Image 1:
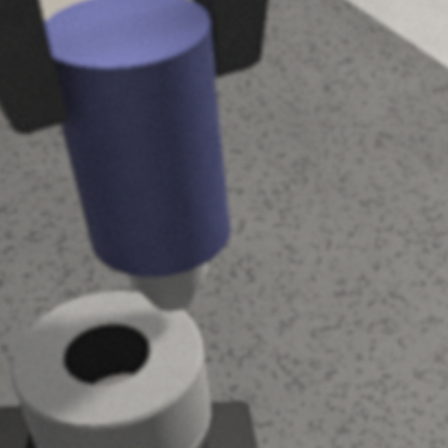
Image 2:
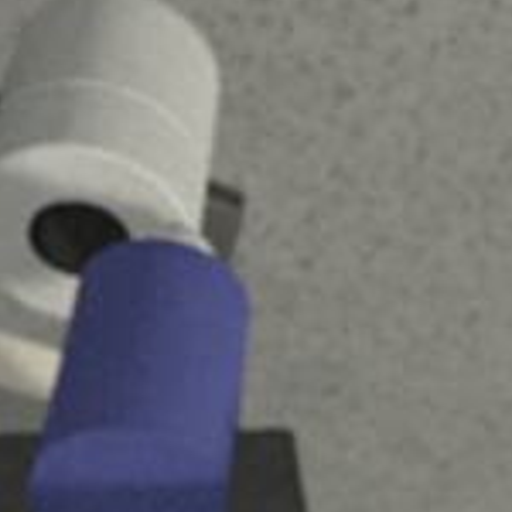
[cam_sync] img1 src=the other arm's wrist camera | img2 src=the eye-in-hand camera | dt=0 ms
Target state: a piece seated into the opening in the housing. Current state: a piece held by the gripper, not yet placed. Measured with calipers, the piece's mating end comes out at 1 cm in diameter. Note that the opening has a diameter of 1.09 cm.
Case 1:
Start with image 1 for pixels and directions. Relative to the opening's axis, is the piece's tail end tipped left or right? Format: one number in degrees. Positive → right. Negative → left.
-1
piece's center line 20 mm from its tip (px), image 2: (151, 378)
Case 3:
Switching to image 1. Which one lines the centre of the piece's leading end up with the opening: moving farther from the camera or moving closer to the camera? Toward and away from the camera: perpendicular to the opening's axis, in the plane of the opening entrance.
closer
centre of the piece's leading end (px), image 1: (172, 297)
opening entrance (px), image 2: (80, 240)
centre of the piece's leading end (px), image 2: (174, 242)
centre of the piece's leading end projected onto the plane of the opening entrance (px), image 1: (175, 314)
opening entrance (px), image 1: (107, 353)
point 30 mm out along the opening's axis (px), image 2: (30, 459)
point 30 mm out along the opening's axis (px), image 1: (52, 141)
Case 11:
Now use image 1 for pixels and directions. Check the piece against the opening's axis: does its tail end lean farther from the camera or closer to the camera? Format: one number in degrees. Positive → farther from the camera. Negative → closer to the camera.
2
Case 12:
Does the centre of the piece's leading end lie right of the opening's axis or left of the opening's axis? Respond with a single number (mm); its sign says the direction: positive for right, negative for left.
9
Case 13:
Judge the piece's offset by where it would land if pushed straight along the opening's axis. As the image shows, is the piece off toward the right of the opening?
Yes
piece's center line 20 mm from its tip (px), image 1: (147, 158)
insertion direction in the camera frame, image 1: [0.00, 0.66, 0.76]
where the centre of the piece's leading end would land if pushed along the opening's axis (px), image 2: (177, 223)
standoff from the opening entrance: 3 mm
